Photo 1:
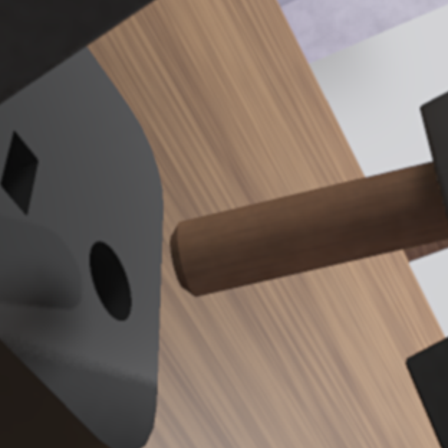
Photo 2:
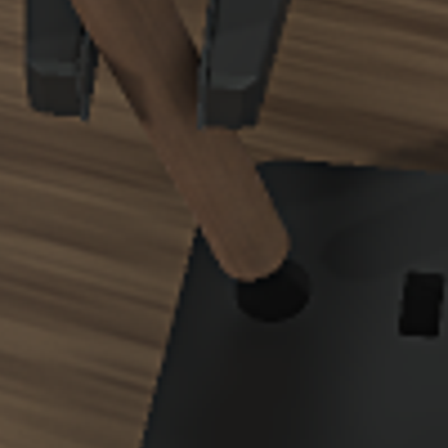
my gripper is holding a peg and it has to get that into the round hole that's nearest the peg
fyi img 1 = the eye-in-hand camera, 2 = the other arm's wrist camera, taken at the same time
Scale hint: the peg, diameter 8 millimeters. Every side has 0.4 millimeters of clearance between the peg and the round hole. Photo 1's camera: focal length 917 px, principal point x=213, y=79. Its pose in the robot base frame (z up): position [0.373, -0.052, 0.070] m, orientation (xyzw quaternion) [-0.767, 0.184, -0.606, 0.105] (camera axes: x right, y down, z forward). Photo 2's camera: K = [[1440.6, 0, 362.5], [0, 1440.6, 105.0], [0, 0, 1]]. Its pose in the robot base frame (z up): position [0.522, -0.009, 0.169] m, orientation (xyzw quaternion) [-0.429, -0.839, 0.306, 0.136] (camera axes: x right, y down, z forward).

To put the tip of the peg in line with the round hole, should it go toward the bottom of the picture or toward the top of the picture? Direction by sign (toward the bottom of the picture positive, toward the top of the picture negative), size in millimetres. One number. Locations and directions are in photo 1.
-0.6
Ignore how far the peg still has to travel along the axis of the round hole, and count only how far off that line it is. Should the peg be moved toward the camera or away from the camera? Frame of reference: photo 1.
toward the camera
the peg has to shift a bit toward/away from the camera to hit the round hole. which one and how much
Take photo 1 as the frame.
toward, 1.0 mm
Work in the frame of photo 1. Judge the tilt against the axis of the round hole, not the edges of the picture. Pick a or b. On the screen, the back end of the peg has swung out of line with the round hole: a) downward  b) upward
a
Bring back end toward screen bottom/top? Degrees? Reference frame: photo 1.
Toward screen top, 8°
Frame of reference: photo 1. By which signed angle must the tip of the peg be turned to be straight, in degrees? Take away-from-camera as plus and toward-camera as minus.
+8°
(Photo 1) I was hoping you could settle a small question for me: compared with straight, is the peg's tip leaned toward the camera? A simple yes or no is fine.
Yes
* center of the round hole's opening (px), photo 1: x=111, y=280
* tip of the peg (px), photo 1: x=177, y=261
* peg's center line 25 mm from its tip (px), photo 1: x=413, y=206
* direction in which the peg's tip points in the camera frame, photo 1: [-0.96, 0.25, 0.12]
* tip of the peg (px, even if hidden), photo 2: x=256, y=254
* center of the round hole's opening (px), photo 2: x=273, y=288
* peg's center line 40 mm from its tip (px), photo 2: x=128, y=11
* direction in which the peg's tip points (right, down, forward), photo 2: [0.23, 0.62, 0.75]
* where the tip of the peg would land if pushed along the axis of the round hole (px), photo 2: x=262, y=290
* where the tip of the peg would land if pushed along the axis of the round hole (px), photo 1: x=116, y=284
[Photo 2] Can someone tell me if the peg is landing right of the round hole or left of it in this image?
It's landing left of it.
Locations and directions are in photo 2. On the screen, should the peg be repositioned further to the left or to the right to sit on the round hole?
It should be repositioned further to the right.
